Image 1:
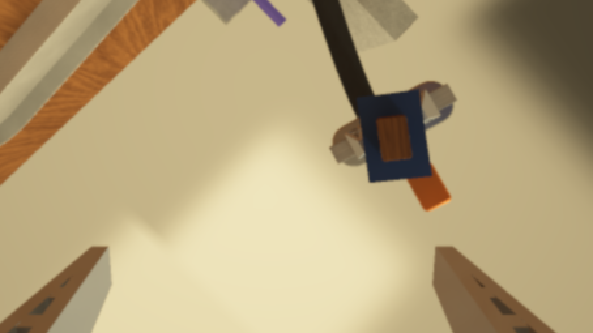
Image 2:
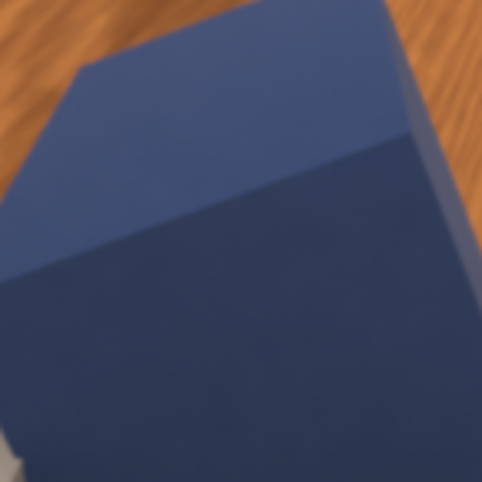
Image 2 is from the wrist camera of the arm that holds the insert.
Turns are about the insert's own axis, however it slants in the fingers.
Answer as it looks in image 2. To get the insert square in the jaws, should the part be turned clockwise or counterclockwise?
clockwise

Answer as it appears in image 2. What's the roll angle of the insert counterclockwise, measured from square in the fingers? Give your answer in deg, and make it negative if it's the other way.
21

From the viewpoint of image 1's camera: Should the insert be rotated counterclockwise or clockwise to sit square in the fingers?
counterclockwise

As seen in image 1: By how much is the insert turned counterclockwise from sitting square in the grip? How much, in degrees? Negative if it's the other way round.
-21

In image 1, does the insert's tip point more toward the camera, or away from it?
toward
